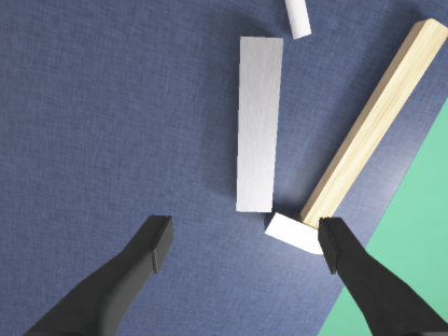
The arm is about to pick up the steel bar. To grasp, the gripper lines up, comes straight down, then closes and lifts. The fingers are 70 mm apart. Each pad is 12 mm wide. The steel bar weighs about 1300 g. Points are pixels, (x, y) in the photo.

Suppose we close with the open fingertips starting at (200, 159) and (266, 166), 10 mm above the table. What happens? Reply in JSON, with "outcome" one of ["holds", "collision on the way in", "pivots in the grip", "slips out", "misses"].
{"outcome": "collision on the way in"}
